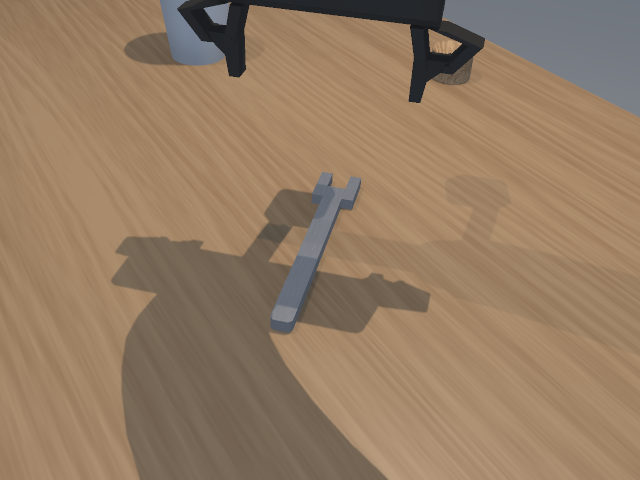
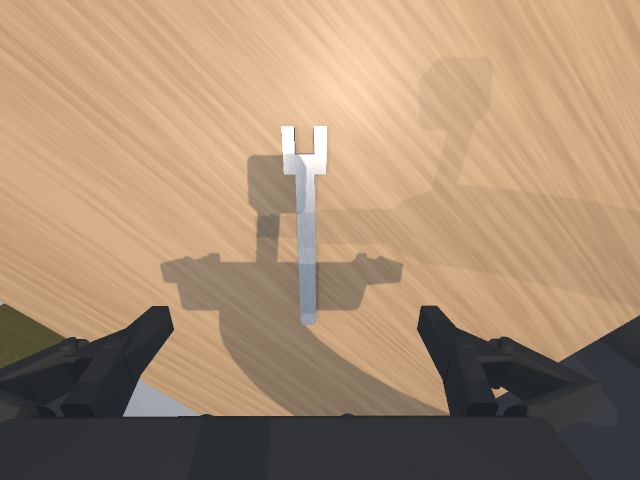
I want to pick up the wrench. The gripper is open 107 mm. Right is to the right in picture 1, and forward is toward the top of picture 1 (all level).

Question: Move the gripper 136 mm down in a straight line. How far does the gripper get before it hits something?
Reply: About 122 mm
